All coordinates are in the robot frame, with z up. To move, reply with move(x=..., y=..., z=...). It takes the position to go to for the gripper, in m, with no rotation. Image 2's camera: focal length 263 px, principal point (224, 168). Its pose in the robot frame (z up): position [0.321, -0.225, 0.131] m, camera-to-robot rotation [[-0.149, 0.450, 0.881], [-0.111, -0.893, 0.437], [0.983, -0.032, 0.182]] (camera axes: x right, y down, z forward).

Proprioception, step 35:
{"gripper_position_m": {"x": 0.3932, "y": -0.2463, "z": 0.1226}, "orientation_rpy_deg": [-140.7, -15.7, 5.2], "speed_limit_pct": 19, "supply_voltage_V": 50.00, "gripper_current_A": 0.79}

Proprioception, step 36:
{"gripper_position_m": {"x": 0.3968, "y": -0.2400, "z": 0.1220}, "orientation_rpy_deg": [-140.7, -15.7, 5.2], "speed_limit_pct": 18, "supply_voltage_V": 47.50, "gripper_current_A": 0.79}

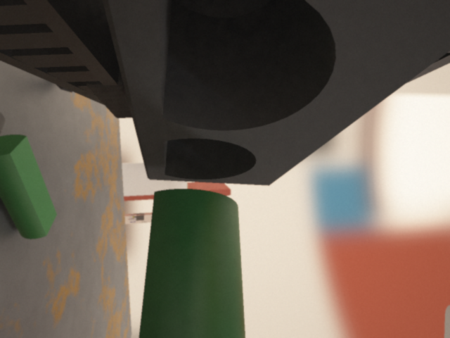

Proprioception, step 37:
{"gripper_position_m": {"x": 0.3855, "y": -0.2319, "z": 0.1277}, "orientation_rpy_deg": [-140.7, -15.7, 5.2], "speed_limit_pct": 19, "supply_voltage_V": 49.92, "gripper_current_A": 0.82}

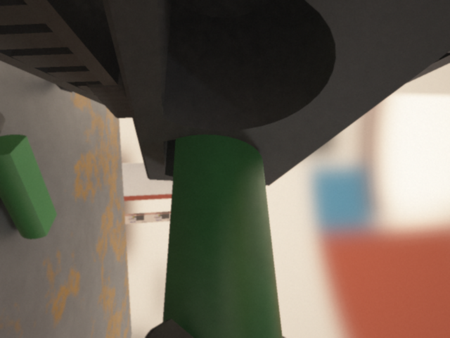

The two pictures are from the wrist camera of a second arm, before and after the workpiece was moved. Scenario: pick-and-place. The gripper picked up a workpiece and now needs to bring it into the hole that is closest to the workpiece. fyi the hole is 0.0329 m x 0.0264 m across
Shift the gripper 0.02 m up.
move(x=0.3855, y=-0.2319, z=0.1477)

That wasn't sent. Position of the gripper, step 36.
{"x": 0.3968, "y": -0.2400, "z": 0.1220}
